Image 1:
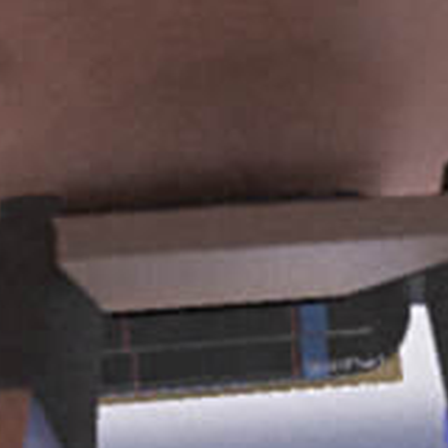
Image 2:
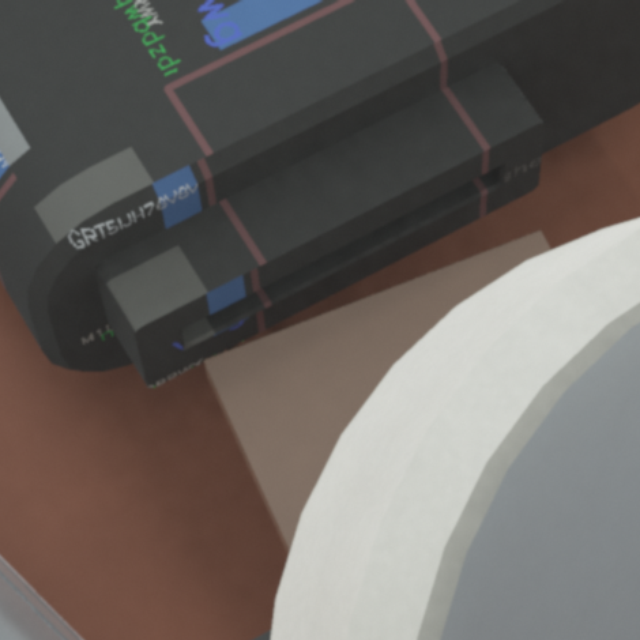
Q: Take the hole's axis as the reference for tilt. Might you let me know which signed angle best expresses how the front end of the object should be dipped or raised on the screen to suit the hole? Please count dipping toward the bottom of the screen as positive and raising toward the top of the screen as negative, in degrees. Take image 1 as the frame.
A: +3°

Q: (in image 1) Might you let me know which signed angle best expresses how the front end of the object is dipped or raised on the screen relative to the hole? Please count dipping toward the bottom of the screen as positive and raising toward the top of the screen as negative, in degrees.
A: -3°

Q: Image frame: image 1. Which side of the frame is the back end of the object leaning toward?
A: Right

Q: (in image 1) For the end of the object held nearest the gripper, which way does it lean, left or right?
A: right

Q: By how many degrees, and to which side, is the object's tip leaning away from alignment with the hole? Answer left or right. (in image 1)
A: 7 degrees, left
